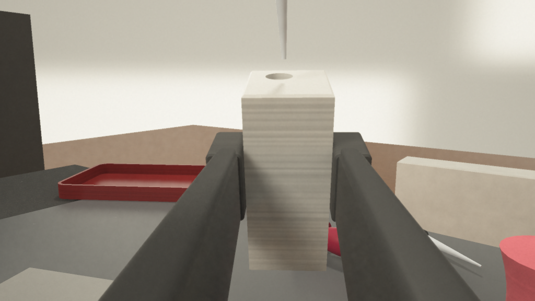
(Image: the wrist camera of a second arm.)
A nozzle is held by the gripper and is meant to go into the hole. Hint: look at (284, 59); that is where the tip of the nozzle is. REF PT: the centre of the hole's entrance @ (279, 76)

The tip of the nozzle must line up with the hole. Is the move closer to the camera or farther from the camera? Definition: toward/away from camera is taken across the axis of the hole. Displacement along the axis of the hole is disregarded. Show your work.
Tip at (284, 59), hole at (279, 76)
Gap along the axis ≈ 6.1 mm
Pushed straight in, it lands at (284, 79)
Its miss has a component of 3.6 px closer to the camera
Scale that way ≈ 0.81 px/mm
Offset = 3.6 / 0.81 = 4.4 mm
=> Farther
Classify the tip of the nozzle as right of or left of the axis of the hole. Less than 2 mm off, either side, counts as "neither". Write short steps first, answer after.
Tip at (284, 59), hole at (279, 76)
Gap along the axis ≈ 6.1 mm
Pushed straight in, it lands at (284, 79)
Its miss has a component of 5.0 px right
Scale that way ≈ 3.32 px/mm
Offset = 5.0 / 3.32 = 1.5 mm
=> neither
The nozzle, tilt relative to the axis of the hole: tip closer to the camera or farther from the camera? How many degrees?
Closer, 5°
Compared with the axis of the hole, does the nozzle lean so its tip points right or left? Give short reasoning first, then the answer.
Tip at (284, 59)
10 mm back along its center line: (282, 23)
If it were straight, that would be at (284, 23)
The difference has a component of 1.5 px left
At about 3.56 px/mm, that's 1.5 / 3.56 = 0.4 mm
Its rear end leans asin(0.4 / 10) = 2° that way, so its tip points right
=> Right
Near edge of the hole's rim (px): (279, 79)
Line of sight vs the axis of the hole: 76°
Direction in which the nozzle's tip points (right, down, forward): [0.06, 0.94, 0.33]
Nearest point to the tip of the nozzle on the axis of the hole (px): (279, 56)
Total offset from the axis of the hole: 4.7 mm
